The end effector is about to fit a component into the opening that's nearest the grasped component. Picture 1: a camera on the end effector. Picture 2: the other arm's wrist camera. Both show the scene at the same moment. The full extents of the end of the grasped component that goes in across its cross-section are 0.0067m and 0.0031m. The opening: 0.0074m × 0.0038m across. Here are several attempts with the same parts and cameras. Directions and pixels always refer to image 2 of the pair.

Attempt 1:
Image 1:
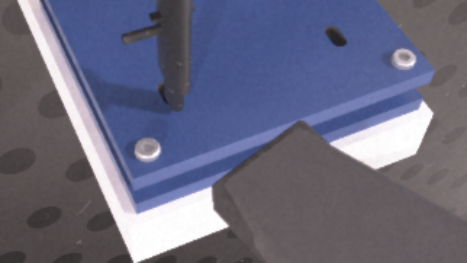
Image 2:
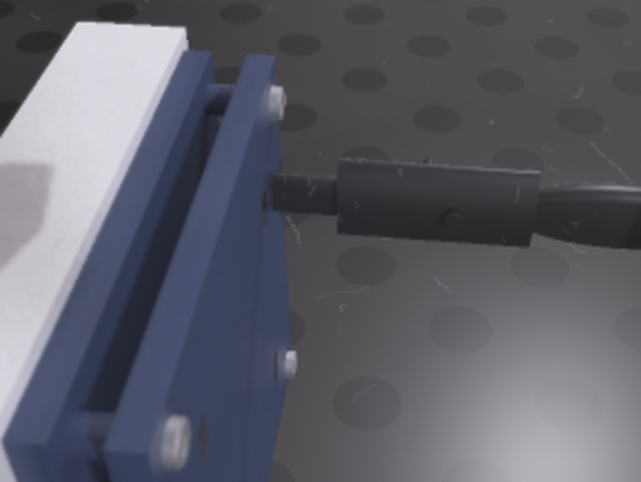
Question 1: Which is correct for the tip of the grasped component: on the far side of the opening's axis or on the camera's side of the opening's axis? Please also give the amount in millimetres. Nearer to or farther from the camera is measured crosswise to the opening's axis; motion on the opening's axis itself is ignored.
2.4 mm to the camera's side

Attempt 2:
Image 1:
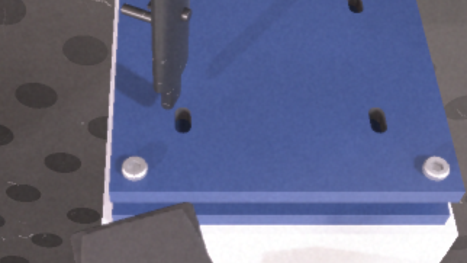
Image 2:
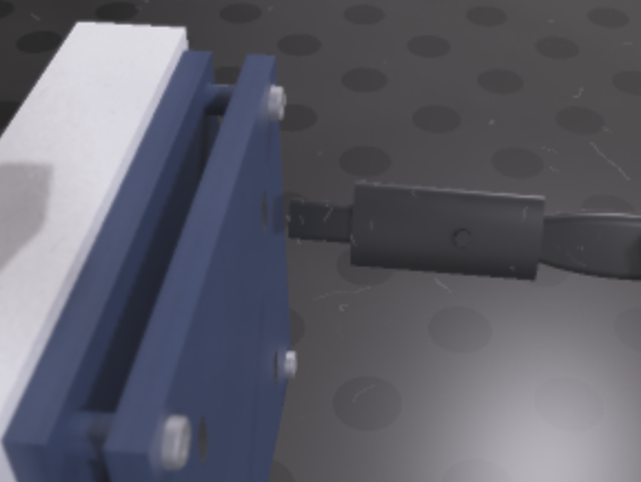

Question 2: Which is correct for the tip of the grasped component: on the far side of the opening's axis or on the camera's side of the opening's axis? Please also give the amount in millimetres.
4.2 mm to the far side

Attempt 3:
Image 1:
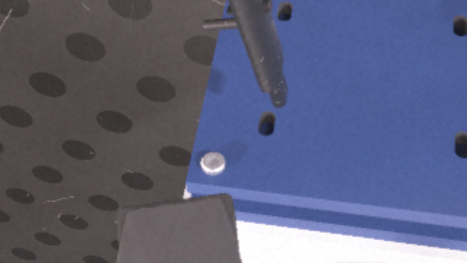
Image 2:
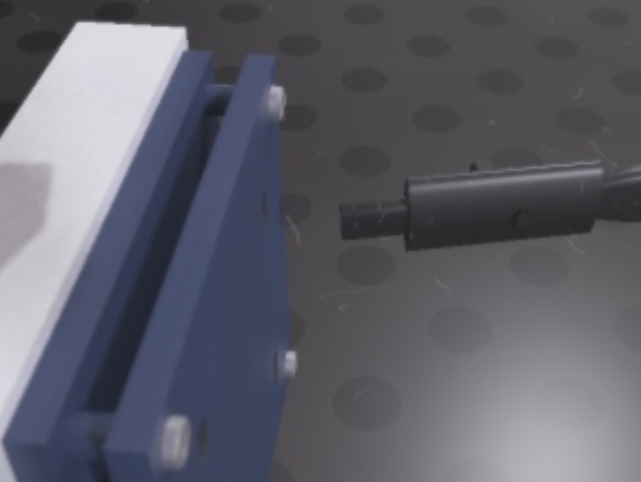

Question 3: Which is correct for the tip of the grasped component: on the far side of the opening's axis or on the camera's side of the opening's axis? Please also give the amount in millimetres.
3.3 mm to the camera's side
